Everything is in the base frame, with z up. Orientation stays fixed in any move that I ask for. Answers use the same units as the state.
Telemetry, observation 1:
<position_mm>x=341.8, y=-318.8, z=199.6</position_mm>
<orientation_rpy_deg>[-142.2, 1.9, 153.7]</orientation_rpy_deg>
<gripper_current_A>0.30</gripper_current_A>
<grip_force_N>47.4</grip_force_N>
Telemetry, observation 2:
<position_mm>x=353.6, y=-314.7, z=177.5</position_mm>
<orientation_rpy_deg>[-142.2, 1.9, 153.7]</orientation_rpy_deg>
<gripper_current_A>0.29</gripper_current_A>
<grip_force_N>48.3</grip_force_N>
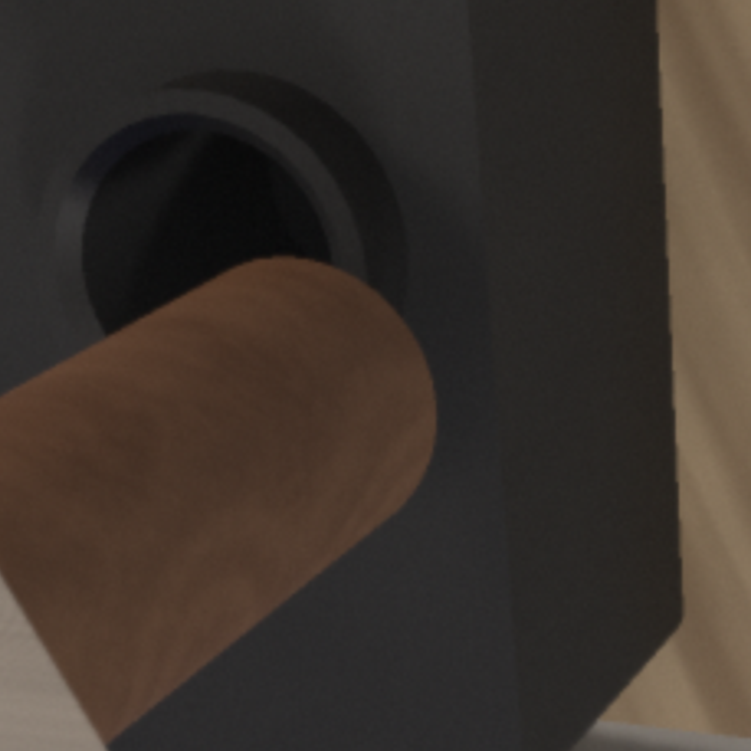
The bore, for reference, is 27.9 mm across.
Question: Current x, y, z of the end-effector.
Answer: x=353.6, y=-314.7, z=177.5

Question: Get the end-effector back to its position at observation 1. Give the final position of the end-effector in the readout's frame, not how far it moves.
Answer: x=341.8, y=-318.8, z=199.6

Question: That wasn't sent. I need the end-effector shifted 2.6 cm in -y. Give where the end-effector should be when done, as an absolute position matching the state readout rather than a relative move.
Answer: x=353.6, y=-340.7, z=177.5
